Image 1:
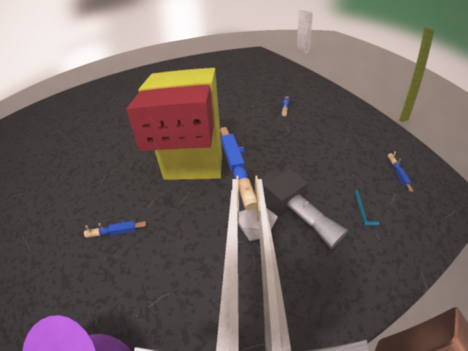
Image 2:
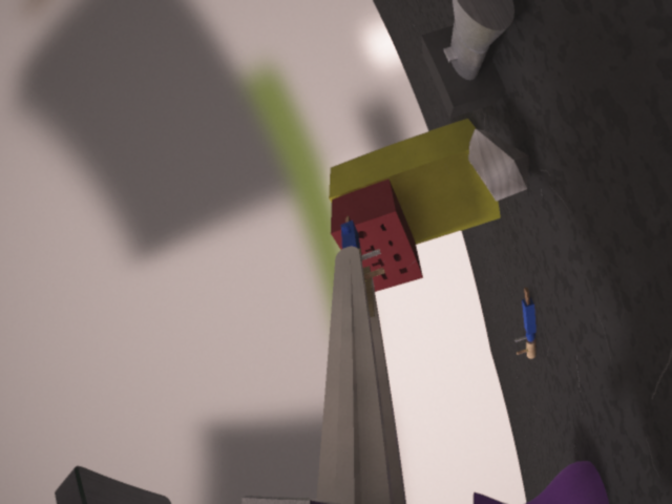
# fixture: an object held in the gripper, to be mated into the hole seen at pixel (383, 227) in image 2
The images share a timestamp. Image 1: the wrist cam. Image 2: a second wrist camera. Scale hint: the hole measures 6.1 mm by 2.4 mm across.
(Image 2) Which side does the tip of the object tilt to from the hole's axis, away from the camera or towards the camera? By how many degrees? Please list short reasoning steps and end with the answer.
If it were straight, the object would be seen about 39° from end-on
It's seen about 23° from end-on
Its tail end leans 39 - 23 = 16° towards the camera, so its tip points away from the camera
Final answer: Away, 16 degrees
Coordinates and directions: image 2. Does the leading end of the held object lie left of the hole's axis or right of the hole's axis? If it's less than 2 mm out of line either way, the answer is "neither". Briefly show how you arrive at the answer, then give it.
Tip at (348, 220), hole at (383, 227)
Gap along the axis ≈ 10.2 mm
Pushed straight in, it lands at (348, 209)
Its miss has a component of 33.2 px left
Scale that way ≈ 1.66 px/mm
Offset = 33.2 / 1.66 = 20.0 mm
Final answer: Left
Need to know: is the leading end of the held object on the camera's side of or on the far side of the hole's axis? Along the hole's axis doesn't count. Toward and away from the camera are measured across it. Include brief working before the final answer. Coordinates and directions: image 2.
Image 2: tip at (348, 220), hole at (383, 227)
Image 1: tip at (223, 128), hole at (199, 137)
Let g be the gap along the axis, d the offset away from image 2's camera, and s the offset to the right in image 2
s ≈ -19.9 mm
In image 2 it looks -6.7 mm out along the axis: 0.65 g + 0.76 d + 0.05 s = -6.7
In image 1 it looks 16.6 mm across the axis (right is positive): -1.0 d - 0.02 s = 16.6
Solving: g = 10.2 mm, d = -16.2 mm
Final answer: Camera's side
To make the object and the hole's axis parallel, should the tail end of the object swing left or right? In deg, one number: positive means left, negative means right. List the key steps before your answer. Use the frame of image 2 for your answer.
Tip at (348, 220)
30 mm back along its center line: (351, 244)
If it were straight, that would be at (349, 258)
The difference has a component of 3.3 px right
At about 2.02 px/mm, that's 3.3 / 2.02 = 1.6 mm
Its tail end leans asin(1.6 / 30) = 3° that way, so its tip points left
Final answer: 3
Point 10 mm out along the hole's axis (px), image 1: (197, 144)
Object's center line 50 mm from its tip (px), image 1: (242, 179)
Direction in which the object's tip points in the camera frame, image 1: [-0.25, -0.75, 0.61]
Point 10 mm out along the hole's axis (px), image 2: (384, 238)
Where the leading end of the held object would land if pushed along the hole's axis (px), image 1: (224, 121)
